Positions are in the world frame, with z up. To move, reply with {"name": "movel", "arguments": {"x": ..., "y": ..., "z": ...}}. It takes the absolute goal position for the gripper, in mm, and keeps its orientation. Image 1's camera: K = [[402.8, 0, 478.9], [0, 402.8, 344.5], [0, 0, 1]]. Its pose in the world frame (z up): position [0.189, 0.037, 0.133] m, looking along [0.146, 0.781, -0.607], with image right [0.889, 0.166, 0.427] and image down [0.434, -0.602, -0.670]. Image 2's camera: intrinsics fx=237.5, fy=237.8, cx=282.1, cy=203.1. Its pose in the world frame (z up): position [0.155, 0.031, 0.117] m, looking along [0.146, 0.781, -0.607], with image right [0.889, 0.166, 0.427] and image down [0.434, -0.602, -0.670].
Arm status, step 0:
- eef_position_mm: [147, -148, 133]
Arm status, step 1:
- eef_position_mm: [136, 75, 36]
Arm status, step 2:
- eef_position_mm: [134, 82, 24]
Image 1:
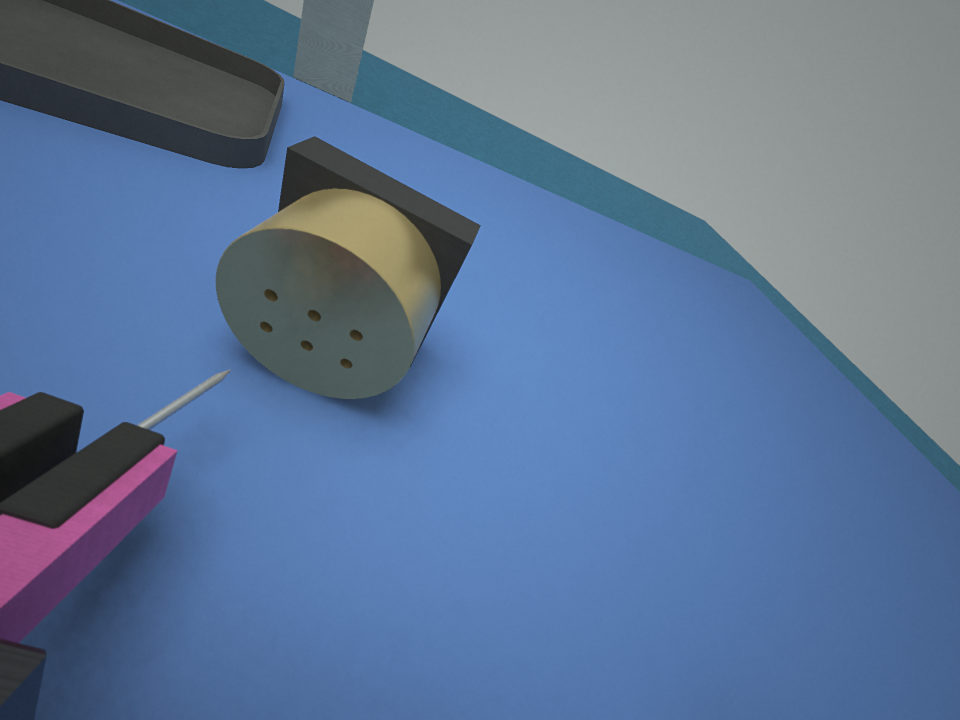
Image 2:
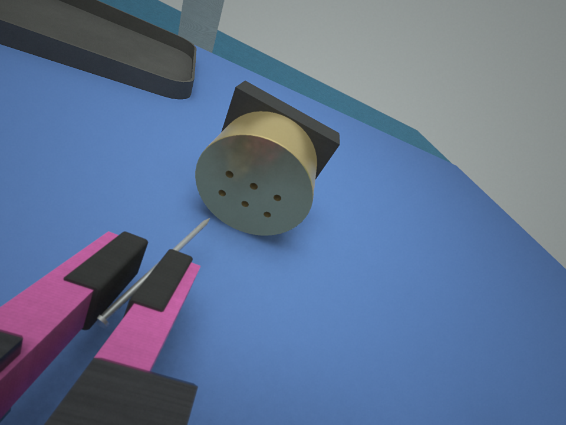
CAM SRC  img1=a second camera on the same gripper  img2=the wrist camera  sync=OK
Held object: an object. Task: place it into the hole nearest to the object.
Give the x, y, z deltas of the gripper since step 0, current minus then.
[-13, 230, -109]
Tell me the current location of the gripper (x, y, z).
[134, 82, 24]
